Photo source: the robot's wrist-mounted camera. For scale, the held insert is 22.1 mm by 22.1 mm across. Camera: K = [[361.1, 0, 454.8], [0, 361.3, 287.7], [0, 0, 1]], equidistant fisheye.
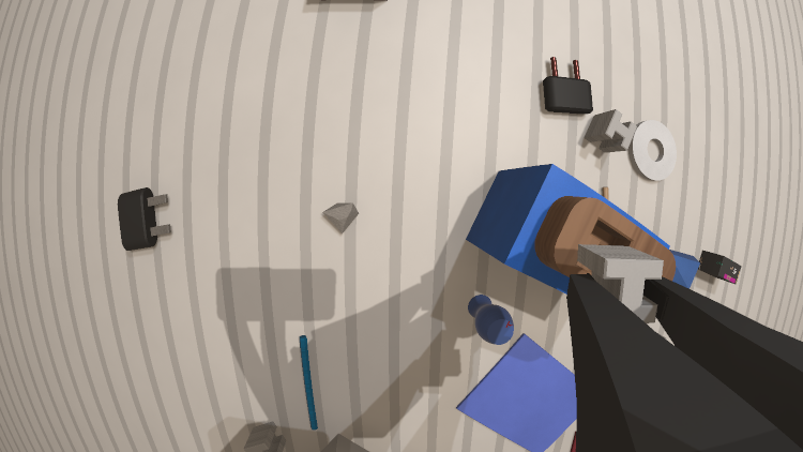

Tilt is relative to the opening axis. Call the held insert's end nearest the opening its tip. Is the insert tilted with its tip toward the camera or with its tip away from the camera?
It's tilted 13° with its tip away from the camera.
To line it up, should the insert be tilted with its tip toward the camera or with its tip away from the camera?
Tilt it 13° with its tip toward the camera.
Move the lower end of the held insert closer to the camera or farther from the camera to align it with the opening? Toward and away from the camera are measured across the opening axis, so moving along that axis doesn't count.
farther
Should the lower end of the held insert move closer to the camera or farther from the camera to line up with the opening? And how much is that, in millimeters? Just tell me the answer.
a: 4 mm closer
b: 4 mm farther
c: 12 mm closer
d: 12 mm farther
d
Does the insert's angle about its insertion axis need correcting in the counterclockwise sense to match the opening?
No.
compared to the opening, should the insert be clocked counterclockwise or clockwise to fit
clockwise
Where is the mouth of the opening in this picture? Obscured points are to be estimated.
[606, 252]
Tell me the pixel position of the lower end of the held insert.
[601, 271]
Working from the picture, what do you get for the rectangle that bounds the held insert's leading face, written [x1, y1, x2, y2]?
[576, 246, 625, 296]
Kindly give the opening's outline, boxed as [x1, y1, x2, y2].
[579, 220, 630, 283]
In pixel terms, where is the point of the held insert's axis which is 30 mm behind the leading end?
[631, 291]
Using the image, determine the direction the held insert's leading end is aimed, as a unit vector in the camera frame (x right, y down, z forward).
[0.04, -0.26, 0.96]
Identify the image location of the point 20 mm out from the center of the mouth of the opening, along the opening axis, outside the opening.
[632, 261]
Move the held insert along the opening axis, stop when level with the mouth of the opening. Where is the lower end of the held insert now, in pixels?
[580, 263]
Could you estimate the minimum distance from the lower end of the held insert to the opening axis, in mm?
15 mm
